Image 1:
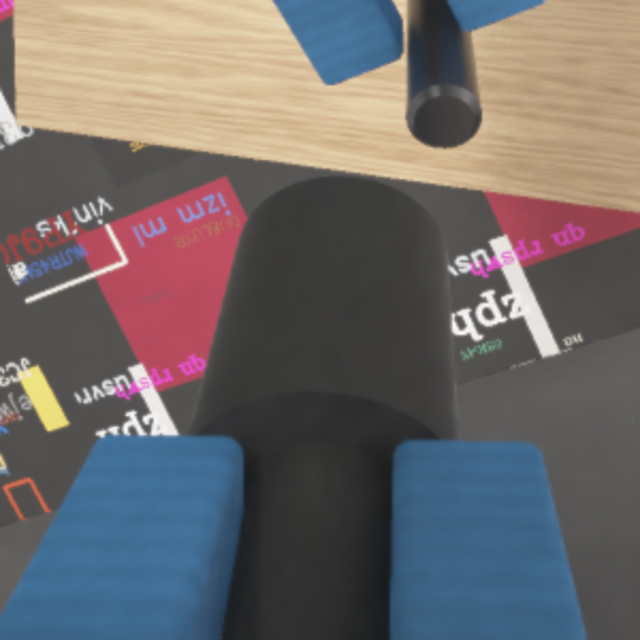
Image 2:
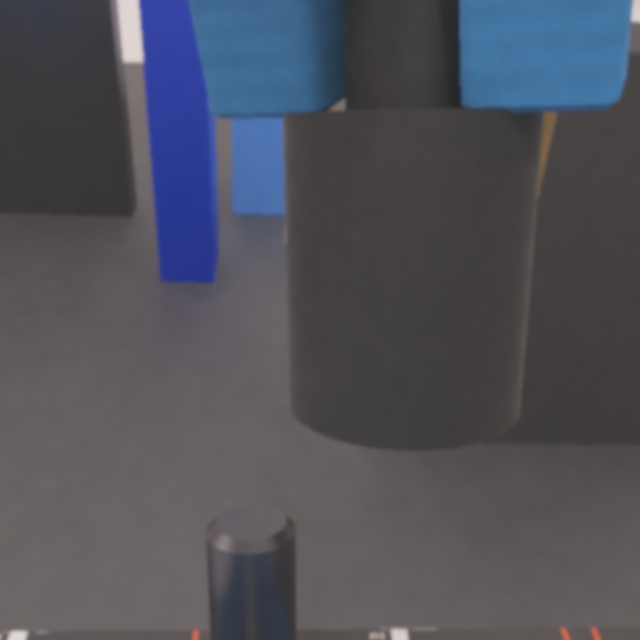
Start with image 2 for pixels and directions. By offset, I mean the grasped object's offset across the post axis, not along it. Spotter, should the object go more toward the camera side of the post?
Yes

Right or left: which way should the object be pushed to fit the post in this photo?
It should be pushed to the left.
